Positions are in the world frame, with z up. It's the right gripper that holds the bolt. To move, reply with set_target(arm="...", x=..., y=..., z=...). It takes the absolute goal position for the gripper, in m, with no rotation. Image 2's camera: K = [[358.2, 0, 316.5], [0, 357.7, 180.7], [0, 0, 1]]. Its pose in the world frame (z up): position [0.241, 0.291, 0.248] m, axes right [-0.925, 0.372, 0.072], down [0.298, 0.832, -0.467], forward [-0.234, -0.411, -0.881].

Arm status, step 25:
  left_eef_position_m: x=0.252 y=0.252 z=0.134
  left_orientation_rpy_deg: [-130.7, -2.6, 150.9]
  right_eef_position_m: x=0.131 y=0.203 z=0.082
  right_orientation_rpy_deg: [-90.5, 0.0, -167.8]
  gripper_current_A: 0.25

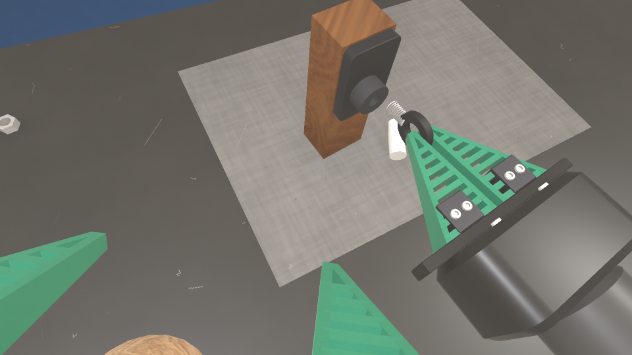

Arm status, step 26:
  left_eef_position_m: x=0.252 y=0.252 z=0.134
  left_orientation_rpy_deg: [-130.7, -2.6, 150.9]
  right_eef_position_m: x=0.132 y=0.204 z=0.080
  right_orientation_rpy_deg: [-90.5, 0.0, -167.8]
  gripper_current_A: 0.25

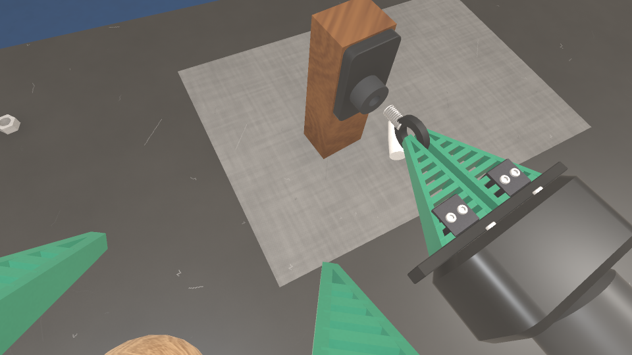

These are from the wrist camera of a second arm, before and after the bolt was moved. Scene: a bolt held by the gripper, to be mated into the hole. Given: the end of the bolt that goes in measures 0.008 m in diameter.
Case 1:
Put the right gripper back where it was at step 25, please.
set_target(arm="right", x=0.131, y=0.203, z=0.082)
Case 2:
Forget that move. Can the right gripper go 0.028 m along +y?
set_target(arm="right", x=0.132, y=0.232, z=0.080)
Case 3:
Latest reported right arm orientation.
[-90.5, 0.0, -167.8]
